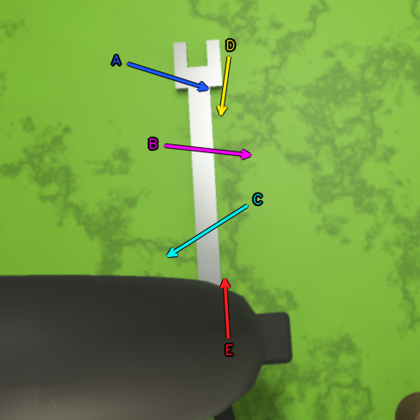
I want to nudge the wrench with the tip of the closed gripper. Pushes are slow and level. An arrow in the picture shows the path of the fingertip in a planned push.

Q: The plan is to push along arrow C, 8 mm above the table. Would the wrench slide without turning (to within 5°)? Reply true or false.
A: false
